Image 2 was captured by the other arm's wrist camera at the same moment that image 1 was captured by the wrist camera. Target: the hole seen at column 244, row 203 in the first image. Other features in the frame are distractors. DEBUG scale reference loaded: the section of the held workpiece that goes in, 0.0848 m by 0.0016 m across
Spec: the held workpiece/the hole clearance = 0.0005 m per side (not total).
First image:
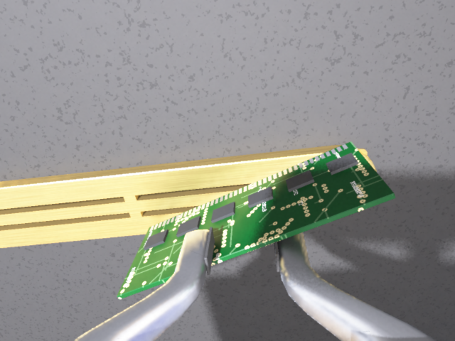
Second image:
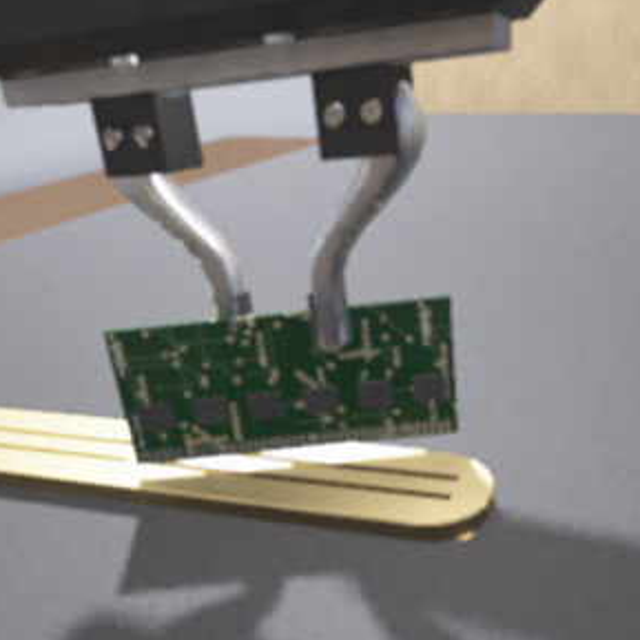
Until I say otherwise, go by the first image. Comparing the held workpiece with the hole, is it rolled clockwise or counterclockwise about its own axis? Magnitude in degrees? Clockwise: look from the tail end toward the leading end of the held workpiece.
Counterclockwise, 21 degrees

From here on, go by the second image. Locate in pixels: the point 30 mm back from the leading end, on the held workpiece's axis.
(281, 338)

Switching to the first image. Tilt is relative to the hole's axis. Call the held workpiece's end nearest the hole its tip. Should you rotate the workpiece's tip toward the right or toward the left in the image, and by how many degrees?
Toward the left, 3°

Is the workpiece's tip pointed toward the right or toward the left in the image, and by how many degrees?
Toward the right, 3°

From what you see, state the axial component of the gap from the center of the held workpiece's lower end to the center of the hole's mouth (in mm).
3.2 mm

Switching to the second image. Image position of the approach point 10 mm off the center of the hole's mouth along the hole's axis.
(280, 444)

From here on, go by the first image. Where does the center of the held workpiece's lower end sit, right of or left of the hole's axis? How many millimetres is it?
Left, 0.5 mm

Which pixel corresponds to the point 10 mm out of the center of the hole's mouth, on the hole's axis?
(246, 219)

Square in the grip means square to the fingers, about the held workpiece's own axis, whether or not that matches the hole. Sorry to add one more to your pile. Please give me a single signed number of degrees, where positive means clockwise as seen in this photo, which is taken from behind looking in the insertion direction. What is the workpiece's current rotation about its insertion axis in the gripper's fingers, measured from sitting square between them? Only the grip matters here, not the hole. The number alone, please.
-21

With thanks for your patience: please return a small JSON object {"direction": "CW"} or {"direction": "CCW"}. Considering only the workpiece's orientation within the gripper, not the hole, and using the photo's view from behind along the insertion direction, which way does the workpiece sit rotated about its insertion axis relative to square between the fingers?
{"direction": "CCW"}

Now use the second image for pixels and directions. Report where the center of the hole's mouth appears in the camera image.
(286, 478)

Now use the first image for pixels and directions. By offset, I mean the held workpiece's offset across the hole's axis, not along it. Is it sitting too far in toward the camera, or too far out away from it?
Too far in toward the camera

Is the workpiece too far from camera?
No

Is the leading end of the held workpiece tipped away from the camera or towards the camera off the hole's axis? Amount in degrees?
Away, 6 degrees

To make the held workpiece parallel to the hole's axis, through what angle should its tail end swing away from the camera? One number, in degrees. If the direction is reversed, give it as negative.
6

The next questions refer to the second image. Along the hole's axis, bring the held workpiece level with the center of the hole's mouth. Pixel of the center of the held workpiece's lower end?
(299, 458)

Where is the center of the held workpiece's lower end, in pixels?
(297, 448)

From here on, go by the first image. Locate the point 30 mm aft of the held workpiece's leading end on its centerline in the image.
(240, 238)

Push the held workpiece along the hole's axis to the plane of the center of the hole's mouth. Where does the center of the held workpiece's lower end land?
(241, 184)

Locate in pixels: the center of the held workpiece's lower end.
(242, 189)

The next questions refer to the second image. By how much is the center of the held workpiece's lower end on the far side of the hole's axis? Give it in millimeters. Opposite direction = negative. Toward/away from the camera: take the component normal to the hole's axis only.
8.4

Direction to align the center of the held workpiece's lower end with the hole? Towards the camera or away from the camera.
Towards
